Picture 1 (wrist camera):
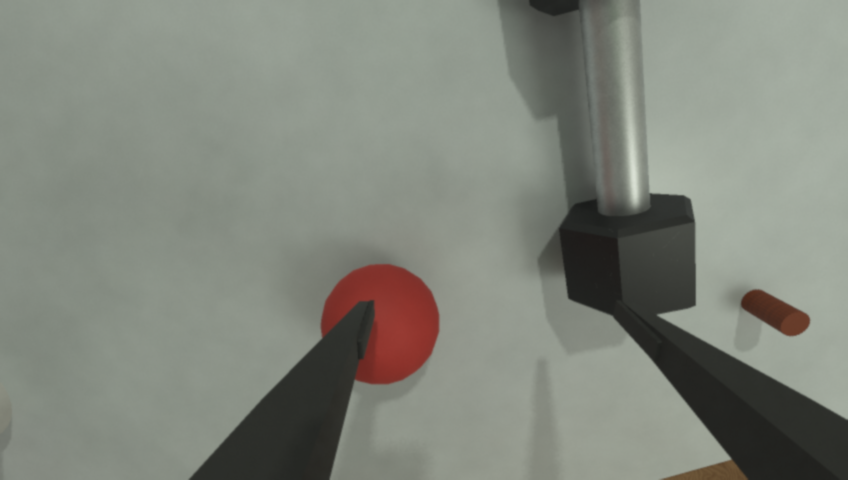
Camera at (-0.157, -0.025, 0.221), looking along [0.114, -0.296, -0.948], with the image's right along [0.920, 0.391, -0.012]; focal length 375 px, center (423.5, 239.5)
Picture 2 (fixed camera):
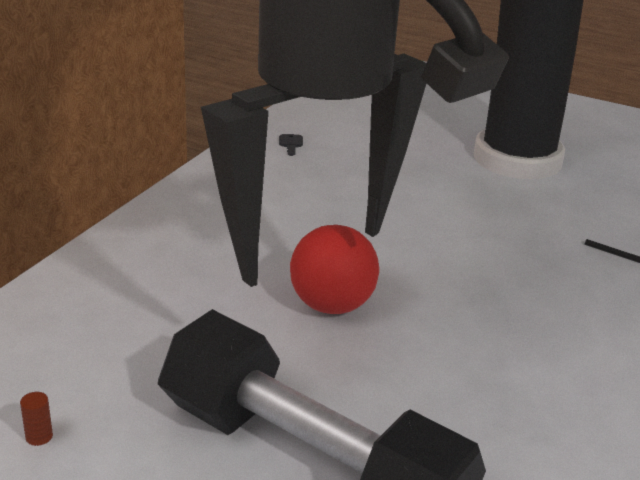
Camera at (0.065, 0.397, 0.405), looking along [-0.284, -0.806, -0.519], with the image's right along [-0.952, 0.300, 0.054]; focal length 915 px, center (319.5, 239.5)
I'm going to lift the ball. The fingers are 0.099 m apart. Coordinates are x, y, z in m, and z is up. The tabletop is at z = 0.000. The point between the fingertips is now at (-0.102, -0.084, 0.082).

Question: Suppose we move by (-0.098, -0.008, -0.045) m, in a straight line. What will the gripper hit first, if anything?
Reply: Nothing

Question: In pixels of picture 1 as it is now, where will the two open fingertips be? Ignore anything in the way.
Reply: (199, 209) and (395, 209)

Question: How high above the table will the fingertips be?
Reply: 0.038 m

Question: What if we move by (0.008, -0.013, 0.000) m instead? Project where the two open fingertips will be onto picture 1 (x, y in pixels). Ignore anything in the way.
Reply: (381, 339) and (613, 340)

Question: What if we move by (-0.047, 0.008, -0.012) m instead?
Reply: (282, 239) and (515, 239)
